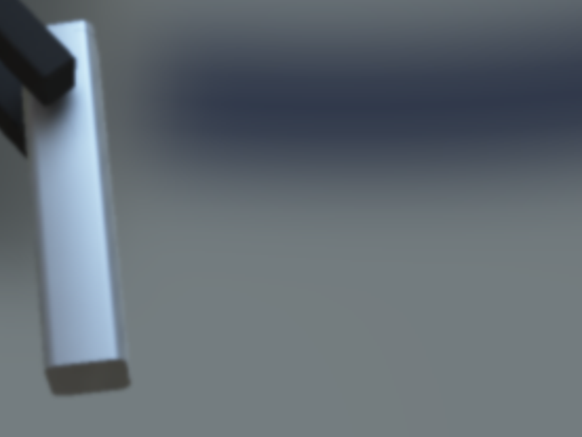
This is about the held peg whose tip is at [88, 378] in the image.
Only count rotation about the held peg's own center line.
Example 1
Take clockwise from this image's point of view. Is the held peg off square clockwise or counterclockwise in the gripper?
counterclockwise
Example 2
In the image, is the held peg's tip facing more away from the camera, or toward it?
toward
